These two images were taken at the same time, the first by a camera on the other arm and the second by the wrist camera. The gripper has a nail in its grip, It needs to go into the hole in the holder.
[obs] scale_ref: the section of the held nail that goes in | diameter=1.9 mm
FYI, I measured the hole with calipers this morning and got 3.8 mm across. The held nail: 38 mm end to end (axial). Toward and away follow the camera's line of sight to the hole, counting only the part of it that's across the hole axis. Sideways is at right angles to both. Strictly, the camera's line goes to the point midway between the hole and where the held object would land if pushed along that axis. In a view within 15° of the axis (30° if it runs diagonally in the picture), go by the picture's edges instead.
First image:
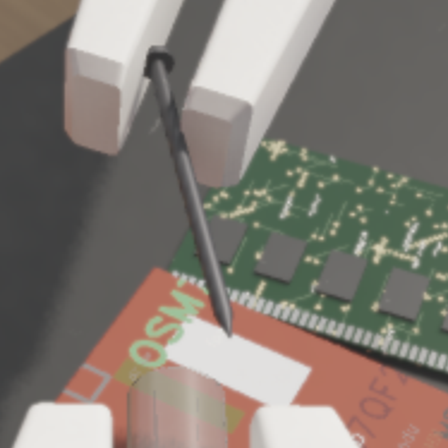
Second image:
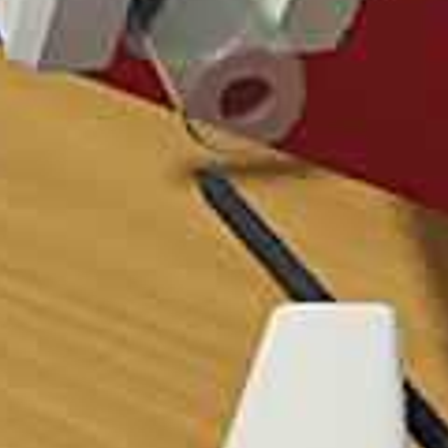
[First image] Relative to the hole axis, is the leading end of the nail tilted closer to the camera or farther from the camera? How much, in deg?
3 degrees farther
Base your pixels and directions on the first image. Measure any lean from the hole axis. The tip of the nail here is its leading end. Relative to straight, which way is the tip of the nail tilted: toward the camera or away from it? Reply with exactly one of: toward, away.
away
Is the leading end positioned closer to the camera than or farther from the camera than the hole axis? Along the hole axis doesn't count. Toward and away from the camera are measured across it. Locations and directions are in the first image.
farther
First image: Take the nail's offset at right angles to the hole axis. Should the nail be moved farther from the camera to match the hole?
No
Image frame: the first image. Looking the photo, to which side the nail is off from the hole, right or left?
Right
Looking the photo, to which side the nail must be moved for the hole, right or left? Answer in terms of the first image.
Left
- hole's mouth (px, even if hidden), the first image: (175, 393)
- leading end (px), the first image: (230, 338)
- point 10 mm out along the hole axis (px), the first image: (172, 306)
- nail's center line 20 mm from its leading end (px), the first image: (186, 179)
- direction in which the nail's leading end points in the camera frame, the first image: [0.16, 0.71, -0.69]
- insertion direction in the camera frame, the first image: [-0.01, 0.69, -0.73]
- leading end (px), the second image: (196, 168)
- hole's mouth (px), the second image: (246, 101)
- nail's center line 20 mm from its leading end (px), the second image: (350, 341)
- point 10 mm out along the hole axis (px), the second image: (292, 184)
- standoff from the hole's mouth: 7 mm
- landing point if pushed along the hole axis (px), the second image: (169, 113)
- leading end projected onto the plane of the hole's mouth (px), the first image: (234, 397)
